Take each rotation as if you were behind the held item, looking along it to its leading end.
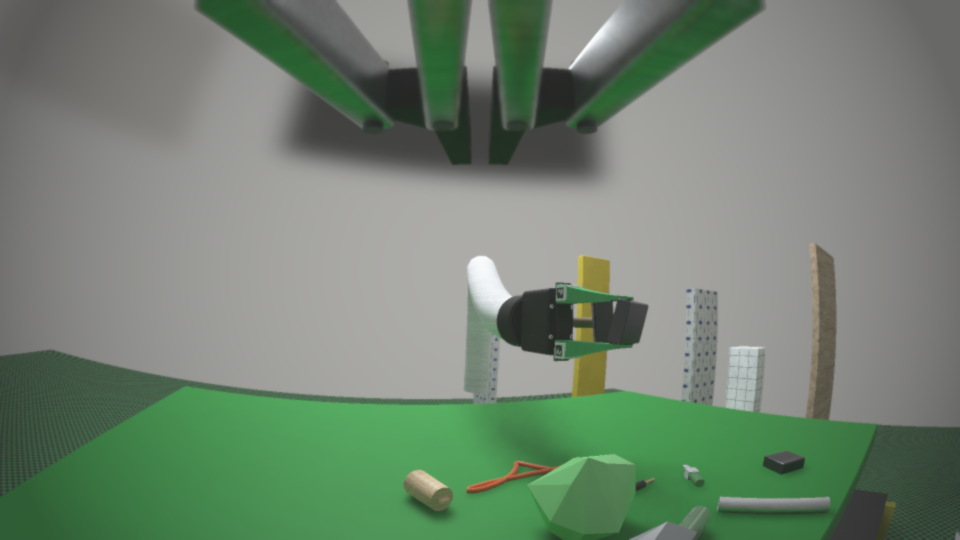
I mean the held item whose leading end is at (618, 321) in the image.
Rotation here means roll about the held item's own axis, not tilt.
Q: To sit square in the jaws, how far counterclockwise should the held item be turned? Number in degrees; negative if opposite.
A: -15
